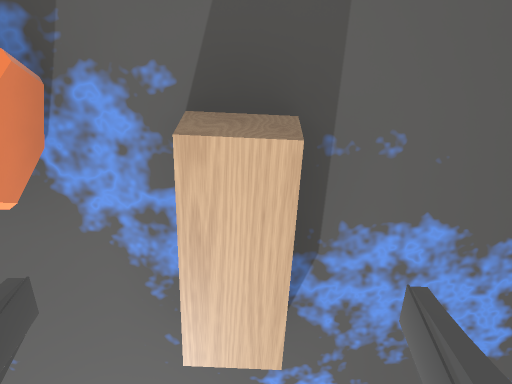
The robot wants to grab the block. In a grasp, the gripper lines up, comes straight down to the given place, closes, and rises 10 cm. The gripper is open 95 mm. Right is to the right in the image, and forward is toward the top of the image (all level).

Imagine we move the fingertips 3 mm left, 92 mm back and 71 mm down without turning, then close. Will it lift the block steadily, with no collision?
Yes.

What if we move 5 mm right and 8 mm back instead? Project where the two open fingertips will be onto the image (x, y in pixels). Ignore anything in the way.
(58, 318) and (415, 326)
